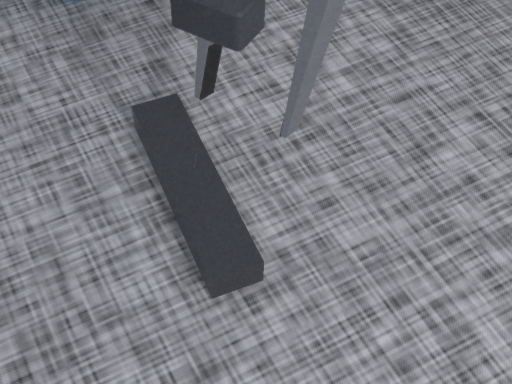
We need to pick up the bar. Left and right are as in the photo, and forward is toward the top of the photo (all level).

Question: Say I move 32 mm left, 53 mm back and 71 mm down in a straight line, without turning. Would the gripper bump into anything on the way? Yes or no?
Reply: No
